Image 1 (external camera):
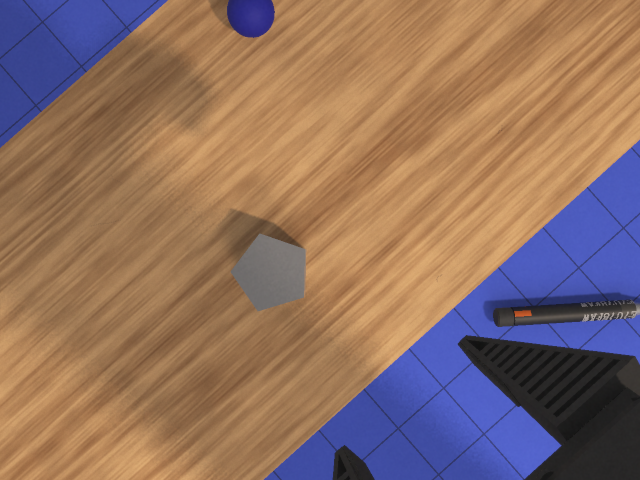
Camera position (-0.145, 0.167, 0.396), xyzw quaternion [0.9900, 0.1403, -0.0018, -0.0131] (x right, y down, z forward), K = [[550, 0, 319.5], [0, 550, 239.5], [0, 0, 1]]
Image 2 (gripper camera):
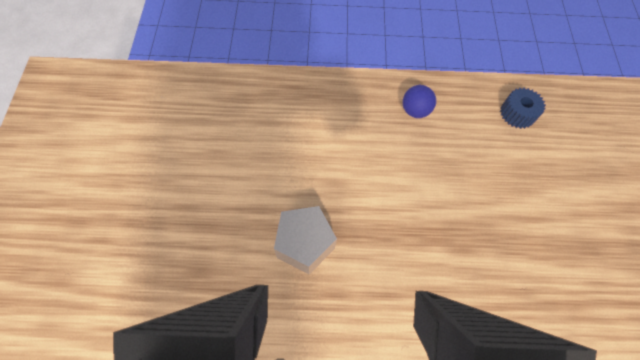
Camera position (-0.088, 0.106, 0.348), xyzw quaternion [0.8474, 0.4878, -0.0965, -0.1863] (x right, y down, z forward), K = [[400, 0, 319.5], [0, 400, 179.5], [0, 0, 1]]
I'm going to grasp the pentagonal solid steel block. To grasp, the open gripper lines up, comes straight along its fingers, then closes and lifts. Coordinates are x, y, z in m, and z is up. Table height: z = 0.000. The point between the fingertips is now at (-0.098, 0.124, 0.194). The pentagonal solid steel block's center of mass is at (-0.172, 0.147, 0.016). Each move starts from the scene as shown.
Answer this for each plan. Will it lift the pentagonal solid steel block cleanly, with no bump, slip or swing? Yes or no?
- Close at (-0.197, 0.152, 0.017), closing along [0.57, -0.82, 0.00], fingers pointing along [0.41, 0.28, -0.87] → No
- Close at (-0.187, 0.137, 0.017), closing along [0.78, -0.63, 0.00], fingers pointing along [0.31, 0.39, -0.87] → Yes
